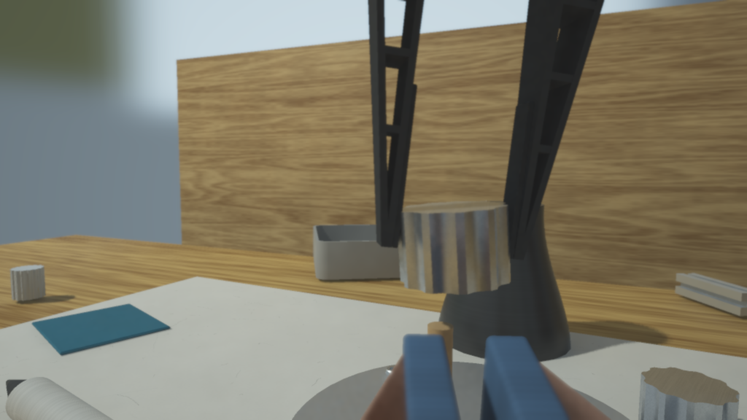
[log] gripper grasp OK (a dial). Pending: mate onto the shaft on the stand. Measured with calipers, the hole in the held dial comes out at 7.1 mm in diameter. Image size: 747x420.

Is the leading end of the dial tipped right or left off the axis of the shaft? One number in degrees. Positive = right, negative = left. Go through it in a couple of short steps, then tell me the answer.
Leading end at [454, 279]
10 mm back along its center line: [452, 241]
If it were straight, that would be at [455, 241]
The difference has a component of 2.7 px left
At about 3.91 px/mm, that's 2.7 / 3.91 = 0.7 mm
Its tail end leans asin(0.7 / 10) = 4° that way, so its leading end points right
So: 4

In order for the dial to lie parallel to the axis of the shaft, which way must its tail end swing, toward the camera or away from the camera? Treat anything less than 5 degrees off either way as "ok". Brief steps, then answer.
Leading end at [454, 279]
10 mm back along its center line: [452, 241]
If it were straight, that would be at [455, 241]
The difference has a component of 0.1 px toward the camera
At about 0.6 px/mm, that's 0.1 / 0.6 = 0.2 mm
Its tail end leans asin(0.2 / 10) = 1° that way, so its leading end points away from the camera
So: ok
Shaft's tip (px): [440, 325]
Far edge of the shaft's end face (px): [440, 321]
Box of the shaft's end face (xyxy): [427, 321, 453, 330]
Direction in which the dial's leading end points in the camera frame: [0.06, 0.99, 0.10]
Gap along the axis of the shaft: 12.9 mm
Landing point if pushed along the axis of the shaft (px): [453, 327]
